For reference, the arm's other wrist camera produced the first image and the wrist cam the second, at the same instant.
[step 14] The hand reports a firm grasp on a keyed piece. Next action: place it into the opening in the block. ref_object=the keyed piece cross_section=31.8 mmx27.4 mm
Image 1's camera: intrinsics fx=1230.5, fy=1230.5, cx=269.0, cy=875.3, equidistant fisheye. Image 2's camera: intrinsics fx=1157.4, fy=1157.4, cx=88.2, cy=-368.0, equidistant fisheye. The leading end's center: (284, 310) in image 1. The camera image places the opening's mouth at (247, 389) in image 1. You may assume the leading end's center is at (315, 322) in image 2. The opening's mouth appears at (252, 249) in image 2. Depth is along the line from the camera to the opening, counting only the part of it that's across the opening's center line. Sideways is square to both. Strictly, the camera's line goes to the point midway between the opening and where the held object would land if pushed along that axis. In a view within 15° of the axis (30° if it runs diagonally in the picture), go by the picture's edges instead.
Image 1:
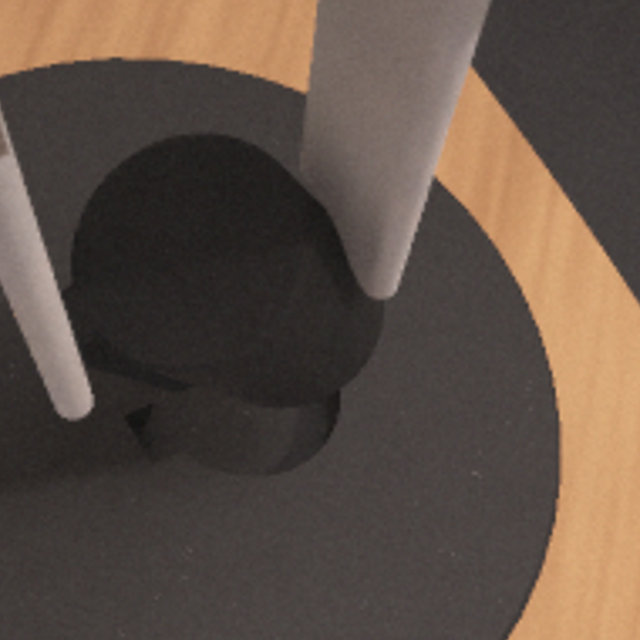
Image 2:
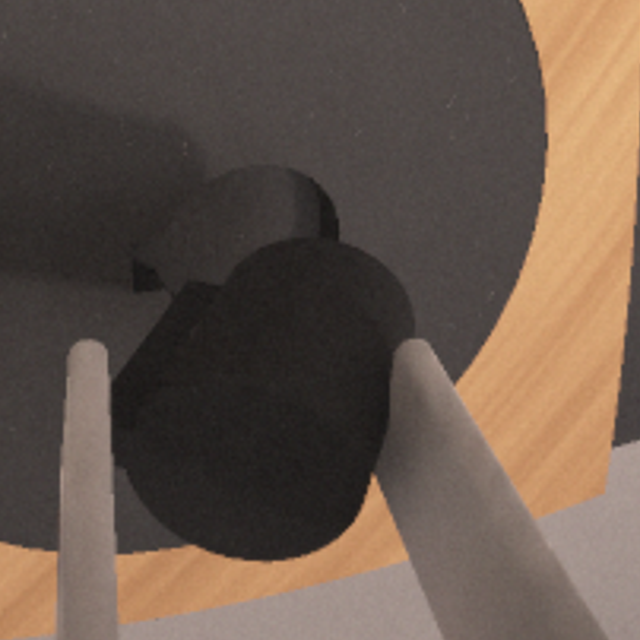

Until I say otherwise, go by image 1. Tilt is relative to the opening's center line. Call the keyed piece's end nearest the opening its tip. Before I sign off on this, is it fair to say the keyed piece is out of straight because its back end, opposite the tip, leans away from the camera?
No

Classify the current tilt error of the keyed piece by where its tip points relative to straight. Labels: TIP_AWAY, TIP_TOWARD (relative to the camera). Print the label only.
TIP_AWAY

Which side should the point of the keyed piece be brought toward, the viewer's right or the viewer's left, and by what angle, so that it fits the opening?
The viewer's left, 20°

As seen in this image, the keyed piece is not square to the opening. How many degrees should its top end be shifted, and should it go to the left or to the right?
20 degrees, to the right

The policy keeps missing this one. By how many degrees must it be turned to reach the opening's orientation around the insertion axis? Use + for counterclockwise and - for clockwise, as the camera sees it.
6°

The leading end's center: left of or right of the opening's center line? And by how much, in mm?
0 mm
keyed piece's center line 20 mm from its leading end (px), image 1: (236, 280)
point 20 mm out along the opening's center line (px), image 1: (272, 330)
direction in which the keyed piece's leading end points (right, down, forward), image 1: [0.30, -0.25, 0.92]
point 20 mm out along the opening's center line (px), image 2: (296, 303)
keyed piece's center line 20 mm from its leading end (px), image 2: (279, 398)
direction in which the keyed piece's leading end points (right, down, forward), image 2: [0.38, 0.06, 0.92]
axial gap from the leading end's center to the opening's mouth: 26 mm
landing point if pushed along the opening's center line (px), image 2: (254, 250)
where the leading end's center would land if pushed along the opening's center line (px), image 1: (250, 389)
